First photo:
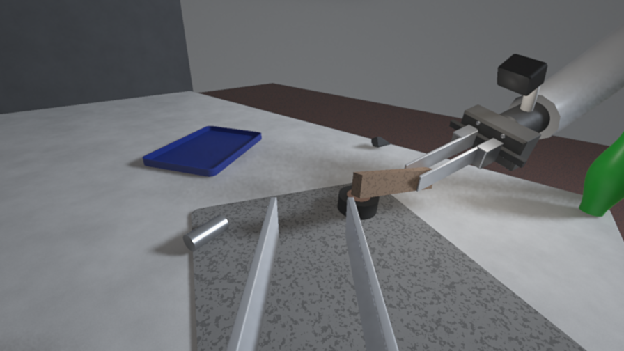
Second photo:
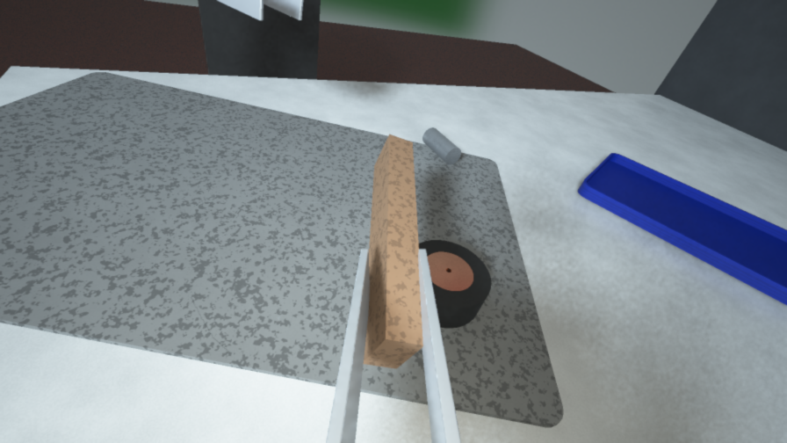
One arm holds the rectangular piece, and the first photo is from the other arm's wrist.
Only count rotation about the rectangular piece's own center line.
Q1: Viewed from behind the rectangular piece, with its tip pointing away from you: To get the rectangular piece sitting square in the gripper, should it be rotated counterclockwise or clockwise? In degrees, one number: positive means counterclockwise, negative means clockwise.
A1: 22.5

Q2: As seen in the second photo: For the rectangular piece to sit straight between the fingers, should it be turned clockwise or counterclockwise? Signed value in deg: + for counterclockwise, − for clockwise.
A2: 22.5

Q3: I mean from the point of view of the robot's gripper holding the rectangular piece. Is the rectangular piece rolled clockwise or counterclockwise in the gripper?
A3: Clockwise

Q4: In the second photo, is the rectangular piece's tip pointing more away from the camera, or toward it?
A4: Away
